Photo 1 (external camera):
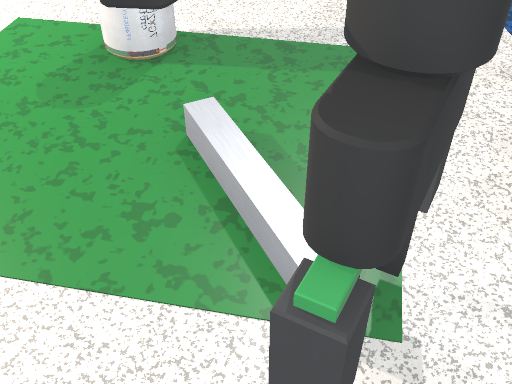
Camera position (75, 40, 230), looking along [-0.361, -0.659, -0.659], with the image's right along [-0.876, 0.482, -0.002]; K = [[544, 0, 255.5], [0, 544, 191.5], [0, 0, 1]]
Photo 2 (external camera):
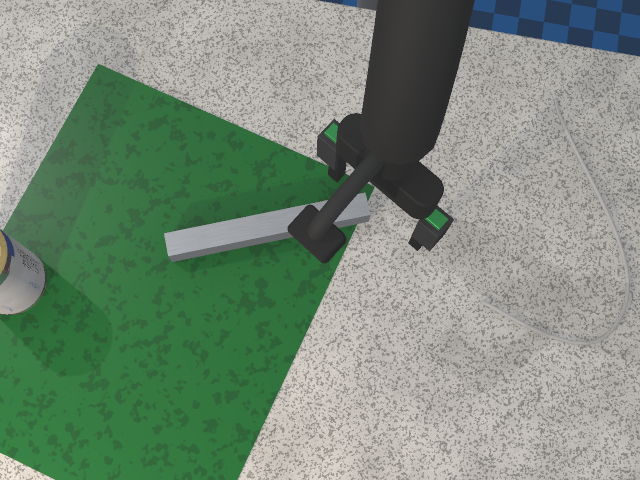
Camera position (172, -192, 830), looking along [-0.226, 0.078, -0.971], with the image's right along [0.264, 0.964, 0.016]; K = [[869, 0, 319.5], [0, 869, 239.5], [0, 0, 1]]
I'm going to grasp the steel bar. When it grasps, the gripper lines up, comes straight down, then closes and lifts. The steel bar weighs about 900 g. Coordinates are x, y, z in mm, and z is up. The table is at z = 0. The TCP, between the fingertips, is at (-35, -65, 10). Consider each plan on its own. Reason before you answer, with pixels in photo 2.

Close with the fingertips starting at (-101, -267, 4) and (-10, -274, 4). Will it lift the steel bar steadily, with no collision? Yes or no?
Open fingertips: (160, 199) and (174, 289)
Their height above the table: 4 mm
Way in: clear.
The fingers overlap it by 22 mm from their tips.
Width at the pads: 22 mm
Once gripped, the pads press on it head-on.
Weight: about 900 g
Center of mass: (268, 227), 97 mm horizontally from the middle of where it's gripped
That's more twist than the pads can resist.
Answer: No

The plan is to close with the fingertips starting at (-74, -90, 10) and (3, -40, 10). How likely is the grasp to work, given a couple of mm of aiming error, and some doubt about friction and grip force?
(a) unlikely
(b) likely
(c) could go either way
Open fingertips: (341, 178) and (411, 238)
Their height above the table: 10 mm
Way in: clear.
The fingers overlap it by 15 mm from their tips.
They only catch its edge, so the first finger pushes it aside.
Answer: a

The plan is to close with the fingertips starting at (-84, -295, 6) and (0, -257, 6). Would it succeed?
Open fingertips: (136, 222) and (193, 294)
Their height above the table: 6 mm
Way in: clear.
The fingers overlap it by 19 mm from their tips.
They meet a corner or a slope.
That's too steep for friction to hold.
Answer: No

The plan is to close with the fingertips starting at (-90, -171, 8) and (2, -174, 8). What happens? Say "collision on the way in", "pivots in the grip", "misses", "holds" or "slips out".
Open fingertips: (257, 184) and (278, 273)
Their height above the table: 8 mm
Way in: clear.
The fingers overlap it by 18 mm from their tips.
Width at the pads: 22 mm
Once gripped, the pads press on it head-on.
Weight: about 900 g
Center of mass: (268, 227), 1 mm horizontally from the middle of where it's gripped
The pads can hold that.
Answer: holds

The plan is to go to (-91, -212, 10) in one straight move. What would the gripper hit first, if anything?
Path of the gripper's tip: (376, 208) to (216, 193)
Height above the table: 10 mm to 10 mm
After 82 mm, a finger hits the steel bar at (331, 226).
Answer: The steel bar

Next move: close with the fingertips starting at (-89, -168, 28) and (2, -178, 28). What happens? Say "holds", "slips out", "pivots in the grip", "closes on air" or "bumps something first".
Open fingertips: (259, 178) and (273, 270)
Their height above the table: 28 mm
Way in: clear.
Between the pads: nothing. They close 2 mm short of it.
Answer: closes on air

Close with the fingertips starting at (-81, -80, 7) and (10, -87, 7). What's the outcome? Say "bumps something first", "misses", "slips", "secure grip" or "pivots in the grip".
Open fingertips: (348, 170) and (367, 258)
Their height above the table: 7 mm
Way in: clear.
The fingers overlap it by 19 mm from their tips.
Width at the pads: 22 mm
Once gripped, the pads press on it head-on.
Weight: about 900 g
Center of mass: (268, 227), 89 mm horizontally from the middle of where it's gripped
That's more twist than the pads can resist.
Answer: pivots in the grip

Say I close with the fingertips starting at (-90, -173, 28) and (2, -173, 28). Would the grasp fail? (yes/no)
Open fingertips: (254, 179) and (278, 269)
Their height above the table: 28 mm
Way in: clear.
Between the pads: nothing. They close 2 mm short of it.
Answer: yes
